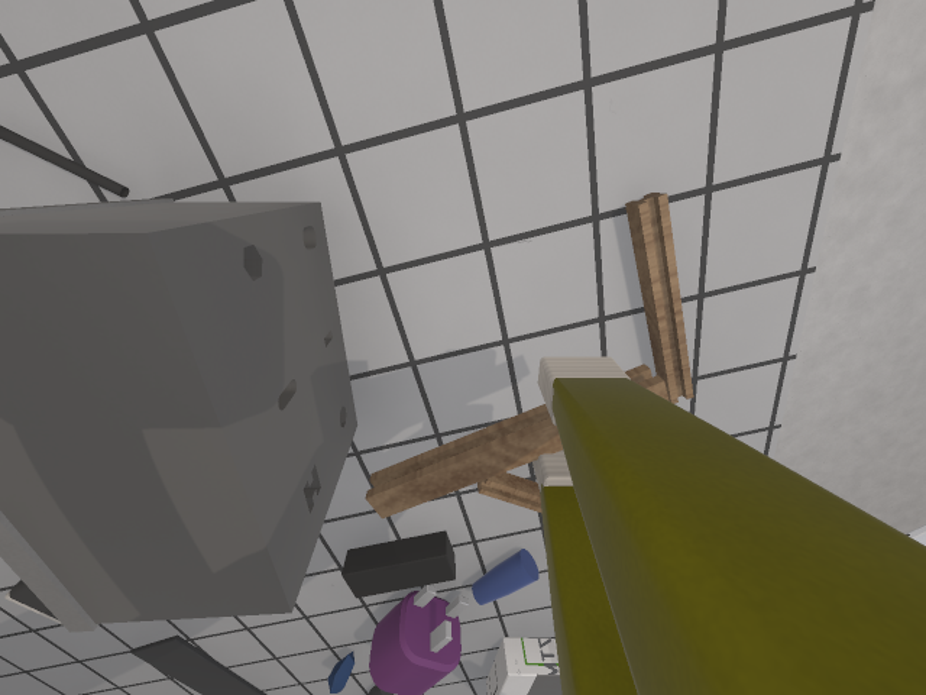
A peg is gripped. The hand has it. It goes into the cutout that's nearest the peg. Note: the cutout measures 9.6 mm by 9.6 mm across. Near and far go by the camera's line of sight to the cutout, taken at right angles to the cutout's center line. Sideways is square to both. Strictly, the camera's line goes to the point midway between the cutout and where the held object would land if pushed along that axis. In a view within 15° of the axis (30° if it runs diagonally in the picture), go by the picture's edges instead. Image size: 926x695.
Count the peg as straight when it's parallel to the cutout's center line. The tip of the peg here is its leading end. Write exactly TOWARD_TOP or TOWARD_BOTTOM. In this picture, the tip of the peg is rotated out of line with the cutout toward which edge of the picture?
TOWARD_BOTTOM
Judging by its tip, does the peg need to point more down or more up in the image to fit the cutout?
up
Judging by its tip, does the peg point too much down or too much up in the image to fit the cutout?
down
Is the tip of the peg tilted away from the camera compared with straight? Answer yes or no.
yes
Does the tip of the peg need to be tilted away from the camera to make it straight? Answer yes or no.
no
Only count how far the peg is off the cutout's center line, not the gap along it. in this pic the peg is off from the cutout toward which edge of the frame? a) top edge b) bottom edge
b
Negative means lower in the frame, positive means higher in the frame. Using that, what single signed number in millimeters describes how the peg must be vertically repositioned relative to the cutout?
+3 mm
